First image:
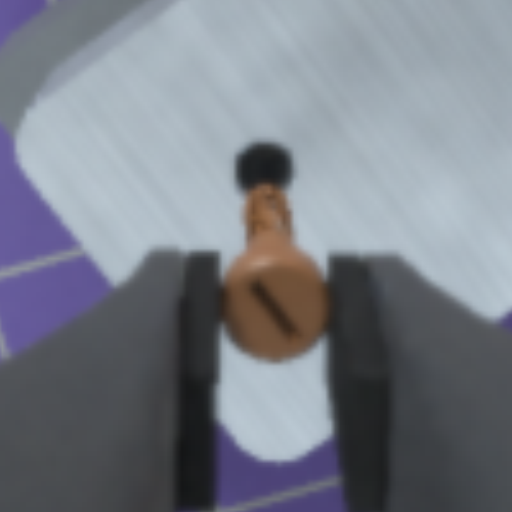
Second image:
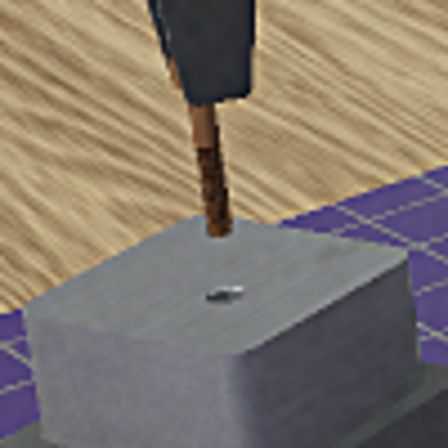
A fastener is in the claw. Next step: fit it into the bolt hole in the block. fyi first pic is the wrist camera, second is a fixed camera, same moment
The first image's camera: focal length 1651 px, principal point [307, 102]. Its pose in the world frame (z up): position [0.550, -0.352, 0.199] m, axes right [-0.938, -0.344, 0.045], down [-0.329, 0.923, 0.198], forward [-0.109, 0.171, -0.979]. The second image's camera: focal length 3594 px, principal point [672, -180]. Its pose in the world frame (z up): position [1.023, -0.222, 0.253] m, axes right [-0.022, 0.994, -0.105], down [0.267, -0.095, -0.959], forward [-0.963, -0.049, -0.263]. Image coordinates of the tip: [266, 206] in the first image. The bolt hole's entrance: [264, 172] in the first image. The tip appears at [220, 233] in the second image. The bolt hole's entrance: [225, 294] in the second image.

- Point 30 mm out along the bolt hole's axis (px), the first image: [272, 271]
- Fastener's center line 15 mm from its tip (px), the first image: [271, 257]
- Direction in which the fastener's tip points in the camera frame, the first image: [-0.05, -0.20, 0.98]
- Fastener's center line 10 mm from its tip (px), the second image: [211, 169]
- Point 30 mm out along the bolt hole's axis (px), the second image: [197, 103]
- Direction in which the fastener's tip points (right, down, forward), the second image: [0.10, 0.96, 0.26]
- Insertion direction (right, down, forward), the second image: [0.11, 0.96, 0.26]
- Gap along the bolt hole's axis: 9.6 mm
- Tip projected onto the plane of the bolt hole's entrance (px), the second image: [229, 293]
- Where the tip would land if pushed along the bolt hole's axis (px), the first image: [264, 179]

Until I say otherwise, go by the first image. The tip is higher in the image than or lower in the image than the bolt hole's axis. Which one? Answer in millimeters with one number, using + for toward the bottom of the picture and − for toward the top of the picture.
0.6

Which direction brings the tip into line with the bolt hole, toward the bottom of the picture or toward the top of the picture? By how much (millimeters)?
0.6 mm up
